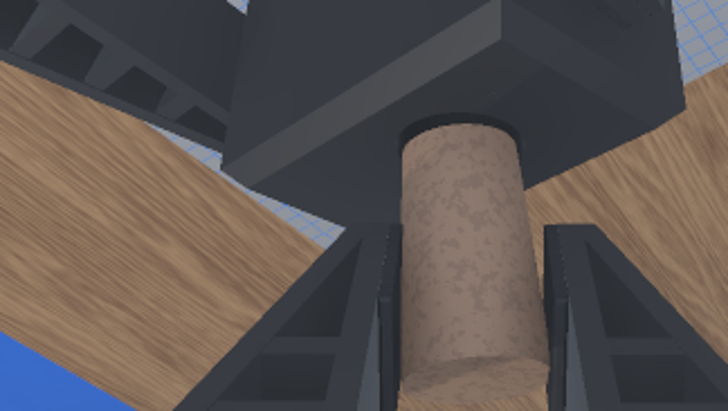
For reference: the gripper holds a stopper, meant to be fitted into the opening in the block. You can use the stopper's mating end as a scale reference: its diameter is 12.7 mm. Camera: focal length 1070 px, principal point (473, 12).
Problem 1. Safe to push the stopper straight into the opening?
Not yet. Swing the stopper's rear end 5° to the left, pivoting on its tip. Then push it straight in.
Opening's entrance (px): (460, 147)
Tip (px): (459, 152)
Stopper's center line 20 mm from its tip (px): (475, 349)
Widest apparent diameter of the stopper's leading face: 114 px
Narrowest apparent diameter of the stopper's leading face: 54 px
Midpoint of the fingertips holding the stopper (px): (473, 285)
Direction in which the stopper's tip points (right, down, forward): [-0.08, -0.81, 0.58]
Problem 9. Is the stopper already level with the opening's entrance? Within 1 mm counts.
Yes
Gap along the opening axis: 1 mm
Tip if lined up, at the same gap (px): (460, 152)
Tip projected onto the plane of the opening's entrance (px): (459, 147)
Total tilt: 5°
